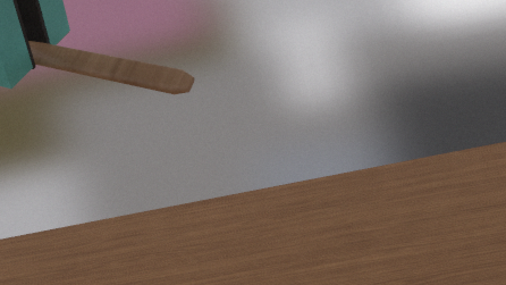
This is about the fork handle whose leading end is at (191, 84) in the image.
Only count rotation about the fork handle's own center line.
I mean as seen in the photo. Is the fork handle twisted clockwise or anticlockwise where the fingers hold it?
Anticlockwise
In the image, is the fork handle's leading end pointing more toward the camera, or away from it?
Toward
